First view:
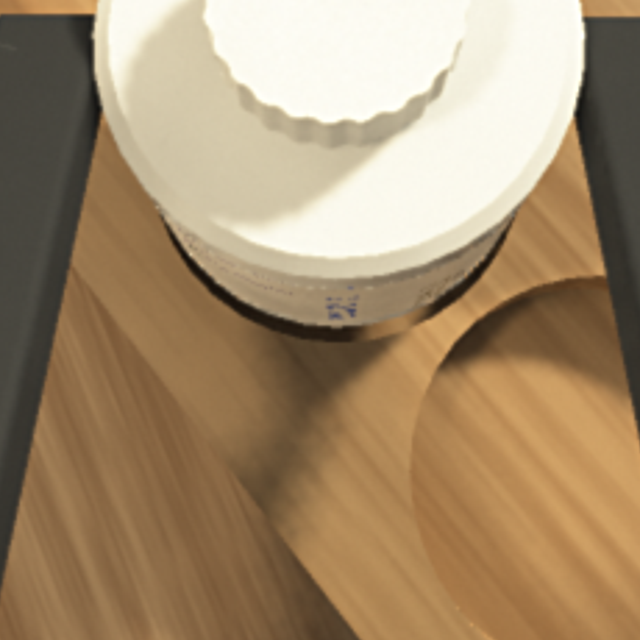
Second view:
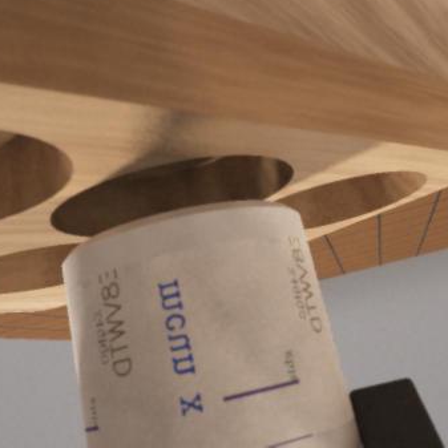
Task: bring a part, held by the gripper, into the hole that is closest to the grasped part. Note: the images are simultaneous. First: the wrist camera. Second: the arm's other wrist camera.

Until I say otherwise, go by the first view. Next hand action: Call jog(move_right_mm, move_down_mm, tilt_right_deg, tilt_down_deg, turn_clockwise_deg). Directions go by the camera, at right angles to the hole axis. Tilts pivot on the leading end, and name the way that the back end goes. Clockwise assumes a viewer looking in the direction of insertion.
jog(0.0, 0.1, 0, 0, 0)
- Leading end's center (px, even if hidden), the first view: [336, 141]
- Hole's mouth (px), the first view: [336, 153]
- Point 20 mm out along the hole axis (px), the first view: [336, 123]
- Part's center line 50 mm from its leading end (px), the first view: [336, 43]
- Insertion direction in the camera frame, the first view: [0.06, 0.28, 0.96]
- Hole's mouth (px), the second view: [174, 201]
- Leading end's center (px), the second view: [181, 236]
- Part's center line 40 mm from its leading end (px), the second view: [219, 421]
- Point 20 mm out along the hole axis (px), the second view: [191, 286]
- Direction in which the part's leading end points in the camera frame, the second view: [-0.21, -0.91, 0.35]
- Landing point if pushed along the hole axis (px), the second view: [174, 201]
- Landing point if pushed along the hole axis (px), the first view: [336, 153]
